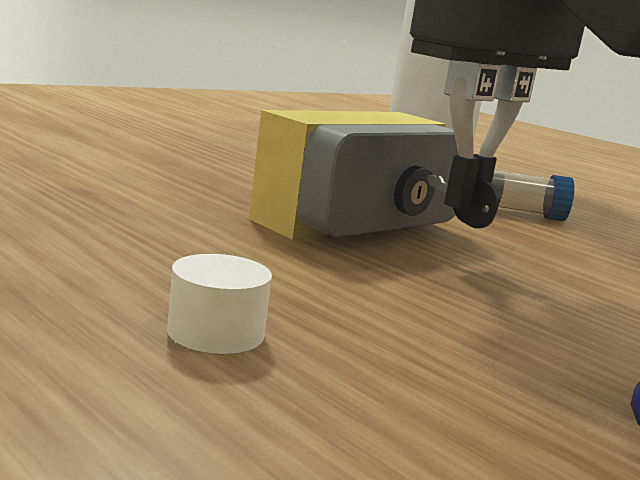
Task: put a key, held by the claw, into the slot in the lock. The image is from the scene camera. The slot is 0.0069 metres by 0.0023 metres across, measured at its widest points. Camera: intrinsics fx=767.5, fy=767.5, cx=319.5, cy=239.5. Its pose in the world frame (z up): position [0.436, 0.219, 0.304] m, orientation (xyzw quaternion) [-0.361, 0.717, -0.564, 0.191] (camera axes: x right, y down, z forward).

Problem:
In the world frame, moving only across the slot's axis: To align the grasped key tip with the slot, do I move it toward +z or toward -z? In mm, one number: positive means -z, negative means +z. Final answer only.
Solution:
9.1
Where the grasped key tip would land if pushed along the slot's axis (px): (424, 175)
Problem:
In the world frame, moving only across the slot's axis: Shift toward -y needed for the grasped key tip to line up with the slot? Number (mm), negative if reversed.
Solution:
-1.6
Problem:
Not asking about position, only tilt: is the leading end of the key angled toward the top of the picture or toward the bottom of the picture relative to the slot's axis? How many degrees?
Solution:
9° up
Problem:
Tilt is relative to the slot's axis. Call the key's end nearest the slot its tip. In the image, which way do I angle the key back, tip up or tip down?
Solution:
Tip down
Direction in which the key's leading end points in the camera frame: [-0.65, -0.45, 0.61]
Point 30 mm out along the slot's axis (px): (465, 208)
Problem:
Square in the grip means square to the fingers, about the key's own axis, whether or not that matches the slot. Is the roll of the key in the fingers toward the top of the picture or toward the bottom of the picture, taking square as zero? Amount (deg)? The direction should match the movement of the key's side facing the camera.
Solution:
Can't tell exactly from this view: probably between 25° up and 7° down. I'd look again from closer, or from another side.
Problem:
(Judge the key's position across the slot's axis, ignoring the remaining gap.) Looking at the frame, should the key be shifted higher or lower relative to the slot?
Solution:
Lower
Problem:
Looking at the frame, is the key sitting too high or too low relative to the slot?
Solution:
Too high
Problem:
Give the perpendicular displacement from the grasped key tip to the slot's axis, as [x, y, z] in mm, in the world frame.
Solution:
[0.0, 1.6, -9.1]
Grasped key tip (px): (428, 176)
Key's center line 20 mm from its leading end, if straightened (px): (459, 186)
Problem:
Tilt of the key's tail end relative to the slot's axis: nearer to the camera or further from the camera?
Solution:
Further
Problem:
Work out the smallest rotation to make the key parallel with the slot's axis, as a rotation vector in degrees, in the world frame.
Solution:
[0, 9, -1]
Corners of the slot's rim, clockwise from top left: (418, 186), (421, 185), (419, 198), (416, 198)
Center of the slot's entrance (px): (419, 192)
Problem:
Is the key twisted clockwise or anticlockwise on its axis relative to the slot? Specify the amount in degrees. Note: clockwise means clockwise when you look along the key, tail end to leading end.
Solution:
Can't tell exactly from this view: probably between 5° clockwise and 27° anticlockwise. I'd look again from closer, or from another side.
